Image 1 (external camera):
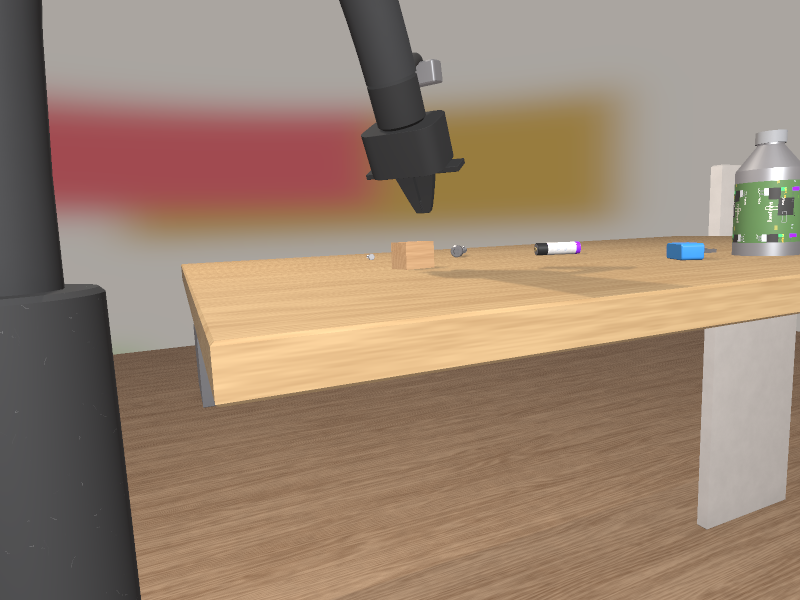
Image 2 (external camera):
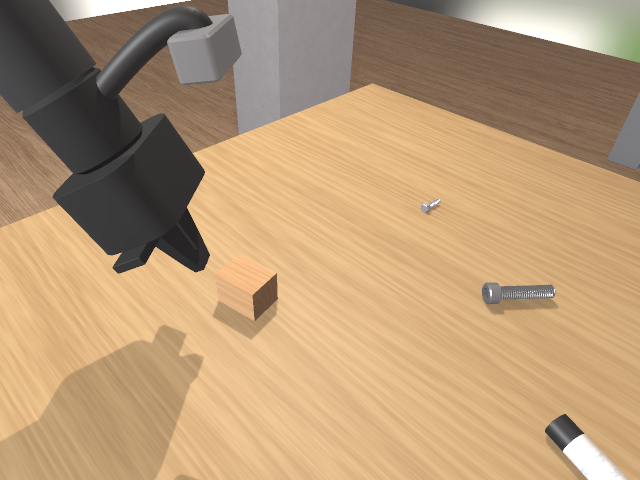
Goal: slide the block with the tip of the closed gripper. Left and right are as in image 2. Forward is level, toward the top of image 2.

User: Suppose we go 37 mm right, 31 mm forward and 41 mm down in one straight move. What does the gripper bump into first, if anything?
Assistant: The block
